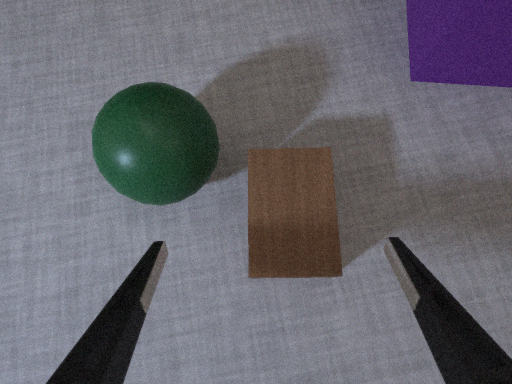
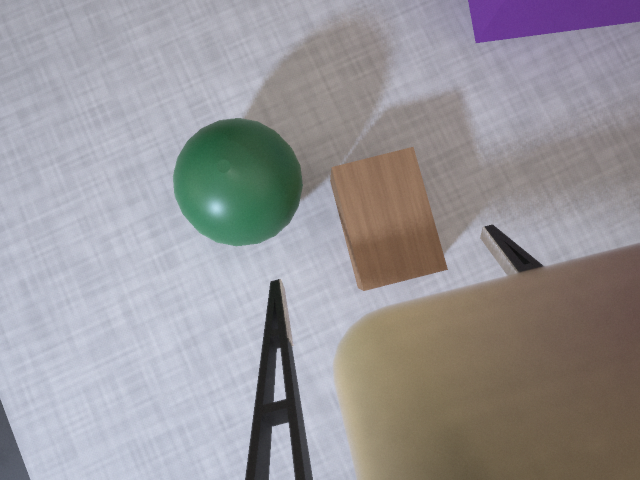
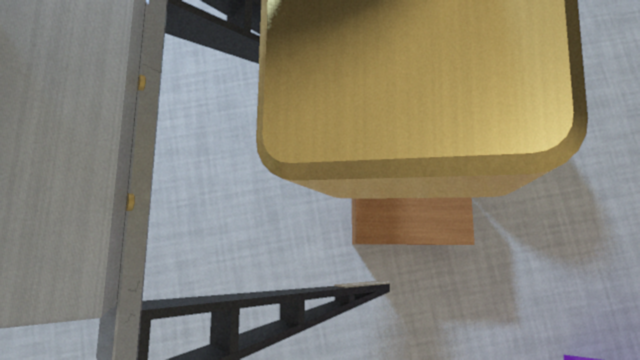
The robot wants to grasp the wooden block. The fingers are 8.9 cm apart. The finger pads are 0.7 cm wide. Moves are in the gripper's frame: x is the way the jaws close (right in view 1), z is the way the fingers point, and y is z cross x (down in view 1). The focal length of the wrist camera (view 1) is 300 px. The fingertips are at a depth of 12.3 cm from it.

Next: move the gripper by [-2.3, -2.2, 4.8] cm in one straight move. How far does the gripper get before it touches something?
About 2.1 cm
